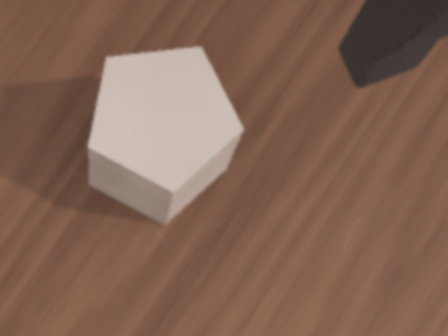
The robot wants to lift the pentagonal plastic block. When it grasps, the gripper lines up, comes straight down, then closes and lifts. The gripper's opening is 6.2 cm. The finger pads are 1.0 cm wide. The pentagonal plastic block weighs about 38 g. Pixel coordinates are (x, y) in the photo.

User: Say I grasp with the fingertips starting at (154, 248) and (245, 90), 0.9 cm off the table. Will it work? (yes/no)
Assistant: yes
